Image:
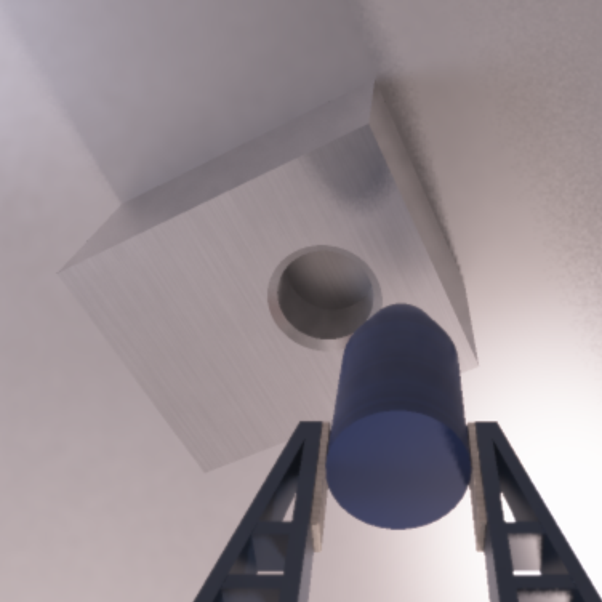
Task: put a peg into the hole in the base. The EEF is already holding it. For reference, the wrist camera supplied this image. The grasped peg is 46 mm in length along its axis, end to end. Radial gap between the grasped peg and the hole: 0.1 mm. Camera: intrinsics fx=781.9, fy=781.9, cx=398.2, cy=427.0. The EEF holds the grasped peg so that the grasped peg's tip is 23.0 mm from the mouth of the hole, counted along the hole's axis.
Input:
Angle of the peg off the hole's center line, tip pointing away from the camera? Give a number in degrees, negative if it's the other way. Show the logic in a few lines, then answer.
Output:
If it were straight, the peg would be seen about 27° from end-on
It's seen about 26° from end-on
Its rear end leans 27 - 26 = 1° toward the camera, so its tip points away from the camera
So: 1
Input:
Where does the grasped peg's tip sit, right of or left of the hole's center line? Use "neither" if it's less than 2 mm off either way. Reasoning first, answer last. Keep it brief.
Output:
Tip at (401, 336), hole at (324, 300)
Gap along the axis ≈ 23.0 mm
Pushed straight in, it lands at (400, 288)
Its miss has a component of 74.5 px right
Scale that way ≈ 4.49 px/mm
Offset = 74.5 / 4.49 = 16.6 mm
So: right
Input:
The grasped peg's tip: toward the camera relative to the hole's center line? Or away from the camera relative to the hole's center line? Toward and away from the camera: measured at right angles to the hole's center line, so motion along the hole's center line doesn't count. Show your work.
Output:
Tip at (401, 336), hole at (324, 300)
Gap along the axis ≈ 23.0 mm
Pushed straight in, it lands at (400, 288)
Its miss has a component of 19.5 px toward the camera
Scale that way ≈ 4.15 px/mm
Offset = 19.5 / 4.15 = 4.7 mm
So: toward
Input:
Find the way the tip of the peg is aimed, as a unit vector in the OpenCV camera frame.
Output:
[0.01, -0.53, 0.85]
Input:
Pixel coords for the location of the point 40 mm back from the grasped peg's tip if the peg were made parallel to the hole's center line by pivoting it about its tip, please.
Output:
(401, 453)
